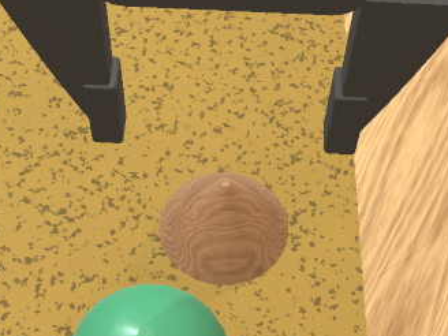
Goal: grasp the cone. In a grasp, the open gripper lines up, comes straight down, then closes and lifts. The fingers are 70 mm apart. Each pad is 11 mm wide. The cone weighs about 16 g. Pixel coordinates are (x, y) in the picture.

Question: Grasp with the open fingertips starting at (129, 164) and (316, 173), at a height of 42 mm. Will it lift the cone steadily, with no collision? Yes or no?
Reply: No
